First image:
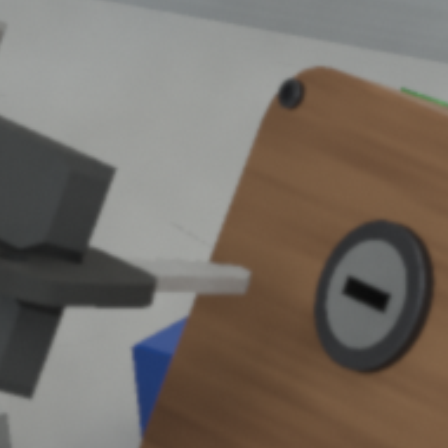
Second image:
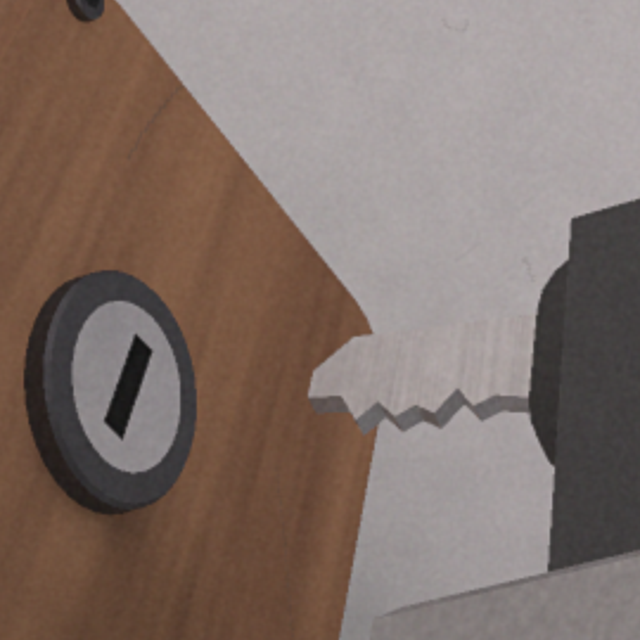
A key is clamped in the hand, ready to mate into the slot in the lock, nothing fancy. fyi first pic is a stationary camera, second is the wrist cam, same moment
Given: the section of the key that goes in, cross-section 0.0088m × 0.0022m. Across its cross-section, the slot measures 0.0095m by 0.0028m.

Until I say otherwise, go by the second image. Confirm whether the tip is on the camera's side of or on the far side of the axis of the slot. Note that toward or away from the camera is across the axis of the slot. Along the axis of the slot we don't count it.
camera's side

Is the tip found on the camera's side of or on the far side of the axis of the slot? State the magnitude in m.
camera's side, 0.001 m

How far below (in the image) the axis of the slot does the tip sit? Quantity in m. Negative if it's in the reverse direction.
0.005

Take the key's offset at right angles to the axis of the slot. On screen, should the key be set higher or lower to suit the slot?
higher

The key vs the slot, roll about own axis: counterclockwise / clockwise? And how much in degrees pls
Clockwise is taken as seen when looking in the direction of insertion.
0°

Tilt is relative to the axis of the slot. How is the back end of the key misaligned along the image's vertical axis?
Tilted down

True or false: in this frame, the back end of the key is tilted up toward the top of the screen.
False

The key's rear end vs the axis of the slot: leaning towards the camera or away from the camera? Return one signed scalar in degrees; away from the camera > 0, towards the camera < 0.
8

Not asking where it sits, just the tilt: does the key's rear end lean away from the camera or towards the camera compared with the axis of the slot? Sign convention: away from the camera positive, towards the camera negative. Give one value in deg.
8
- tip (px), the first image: (243, 277)
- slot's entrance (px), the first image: (366, 294)
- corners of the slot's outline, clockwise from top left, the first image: (348, 274), (392, 294), (384, 314), (340, 293)
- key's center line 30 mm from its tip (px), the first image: (56, 271)
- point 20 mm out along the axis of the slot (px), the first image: (257, 262)
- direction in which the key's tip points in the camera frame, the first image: [0.67, 0.03, 0.74]
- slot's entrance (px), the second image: (128, 385)
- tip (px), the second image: (314, 392)
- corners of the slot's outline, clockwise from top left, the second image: (134, 332), (152, 351), (122, 440), (102, 421)
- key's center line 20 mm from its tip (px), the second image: (545, 363)
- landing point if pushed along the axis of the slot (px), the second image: (133, 442)
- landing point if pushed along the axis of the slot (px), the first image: (340, 304)
